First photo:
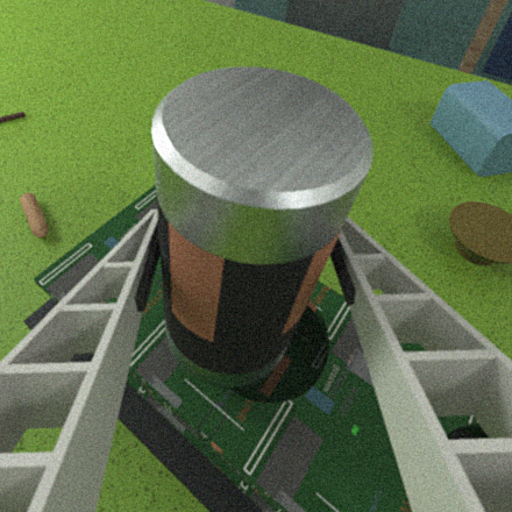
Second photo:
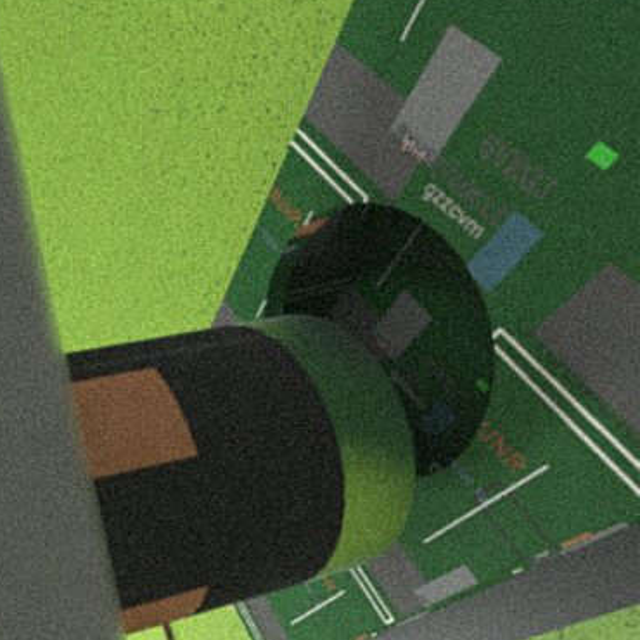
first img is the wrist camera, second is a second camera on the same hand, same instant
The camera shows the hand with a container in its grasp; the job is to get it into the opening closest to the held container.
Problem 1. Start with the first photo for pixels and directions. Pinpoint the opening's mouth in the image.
[267, 334]
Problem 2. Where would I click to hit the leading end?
[227, 323]
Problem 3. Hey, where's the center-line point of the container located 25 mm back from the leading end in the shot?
[234, 290]
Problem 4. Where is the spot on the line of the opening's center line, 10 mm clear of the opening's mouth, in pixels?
[269, 323]
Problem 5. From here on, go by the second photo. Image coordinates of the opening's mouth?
[353, 349]
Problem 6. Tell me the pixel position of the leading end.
[311, 439]
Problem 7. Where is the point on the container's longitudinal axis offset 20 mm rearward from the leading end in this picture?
[215, 461]
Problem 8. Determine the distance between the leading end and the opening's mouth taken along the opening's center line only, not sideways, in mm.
8.0
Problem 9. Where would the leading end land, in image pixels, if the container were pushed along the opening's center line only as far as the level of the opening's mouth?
[348, 428]
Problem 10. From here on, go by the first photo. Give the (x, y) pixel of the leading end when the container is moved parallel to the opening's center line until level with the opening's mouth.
[227, 332]
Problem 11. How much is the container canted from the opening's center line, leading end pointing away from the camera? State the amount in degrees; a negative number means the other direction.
-1
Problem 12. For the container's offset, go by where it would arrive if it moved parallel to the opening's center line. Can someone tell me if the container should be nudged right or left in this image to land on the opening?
It should be nudged right.
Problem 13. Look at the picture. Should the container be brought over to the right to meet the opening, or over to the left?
right
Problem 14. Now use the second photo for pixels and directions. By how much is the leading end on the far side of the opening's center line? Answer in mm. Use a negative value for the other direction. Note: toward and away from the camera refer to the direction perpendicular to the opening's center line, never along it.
+7.8
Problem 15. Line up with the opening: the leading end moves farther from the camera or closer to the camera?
Closer
